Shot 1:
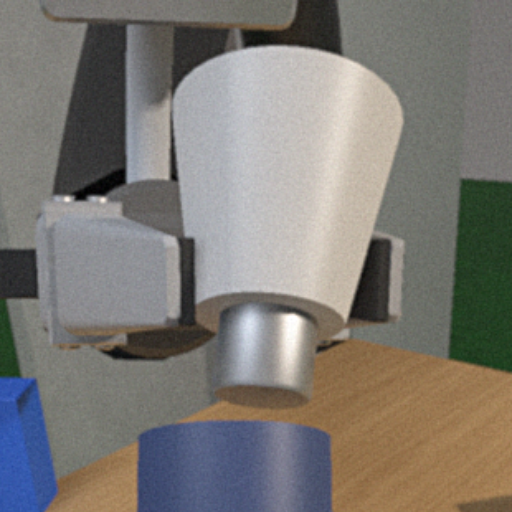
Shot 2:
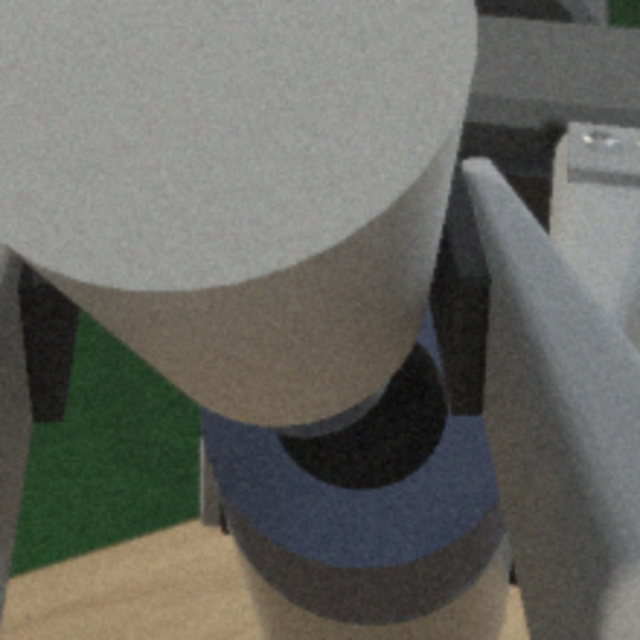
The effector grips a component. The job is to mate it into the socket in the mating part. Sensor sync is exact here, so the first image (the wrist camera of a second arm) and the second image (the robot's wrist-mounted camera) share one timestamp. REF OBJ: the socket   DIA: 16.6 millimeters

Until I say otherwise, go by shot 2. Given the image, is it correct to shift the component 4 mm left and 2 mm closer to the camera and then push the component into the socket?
Not yet. That move goes the wrong way. Tilt the component's tail end 5° right, pivoting on its tip. Move the component 4 mm right and 2 mm closer to the camera. Then guide it straight in.
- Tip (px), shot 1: x=261, y=397
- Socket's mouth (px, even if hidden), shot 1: x=234, y=439
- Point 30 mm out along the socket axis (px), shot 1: x=234, y=256
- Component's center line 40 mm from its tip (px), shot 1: x=282, y=160
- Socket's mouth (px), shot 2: x=358, y=401
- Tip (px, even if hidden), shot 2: x=309, y=357
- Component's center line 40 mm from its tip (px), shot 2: x=218, y=99
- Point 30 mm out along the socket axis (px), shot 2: x=340, y=235
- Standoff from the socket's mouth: 7 mm
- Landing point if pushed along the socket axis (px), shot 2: x=314, y=389
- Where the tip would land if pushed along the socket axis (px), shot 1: x=261, y=439
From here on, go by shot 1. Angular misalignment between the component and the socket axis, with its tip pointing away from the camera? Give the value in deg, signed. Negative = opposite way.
0
